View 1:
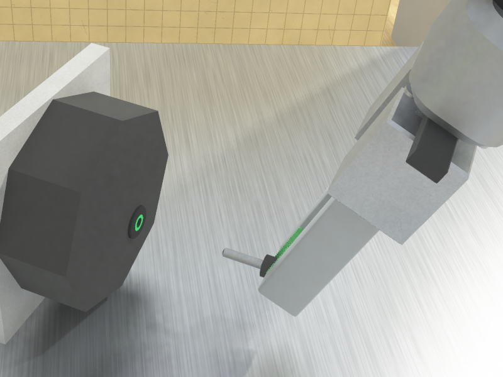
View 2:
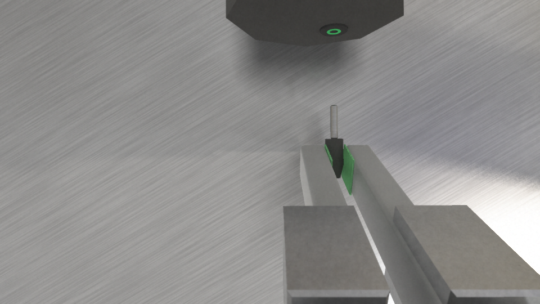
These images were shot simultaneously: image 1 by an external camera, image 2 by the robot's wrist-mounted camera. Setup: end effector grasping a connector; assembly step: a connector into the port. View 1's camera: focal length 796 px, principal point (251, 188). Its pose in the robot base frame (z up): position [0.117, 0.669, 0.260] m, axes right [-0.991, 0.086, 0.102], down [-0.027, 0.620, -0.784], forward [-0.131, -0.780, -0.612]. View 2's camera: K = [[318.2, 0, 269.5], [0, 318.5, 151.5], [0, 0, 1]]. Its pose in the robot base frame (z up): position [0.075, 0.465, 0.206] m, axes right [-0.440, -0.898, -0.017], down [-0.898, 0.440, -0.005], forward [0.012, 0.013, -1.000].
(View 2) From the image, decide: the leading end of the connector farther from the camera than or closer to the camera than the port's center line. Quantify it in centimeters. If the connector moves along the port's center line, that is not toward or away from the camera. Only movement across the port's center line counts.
0.00 cm
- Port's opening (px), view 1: (138, 222)
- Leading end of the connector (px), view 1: (223, 251)
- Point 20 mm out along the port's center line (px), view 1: (181, 237)
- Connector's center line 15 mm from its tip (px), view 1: (256, 263)
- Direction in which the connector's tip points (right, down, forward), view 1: [-0.93, -0.29, 0.22]
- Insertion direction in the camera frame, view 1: [-0.93, -0.29, 0.22]
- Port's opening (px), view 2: (333, 31)
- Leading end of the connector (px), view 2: (333, 105)
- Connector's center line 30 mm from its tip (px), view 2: (334, 161)
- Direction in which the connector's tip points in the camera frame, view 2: [-0.01, -1.00, 0.00]
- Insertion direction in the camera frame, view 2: [-0.01, -1.00, 0.00]
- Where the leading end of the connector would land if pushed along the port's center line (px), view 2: (333, 31)
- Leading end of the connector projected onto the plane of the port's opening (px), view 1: (138, 223)
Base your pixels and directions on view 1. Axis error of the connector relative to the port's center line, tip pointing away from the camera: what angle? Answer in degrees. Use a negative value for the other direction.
0.0
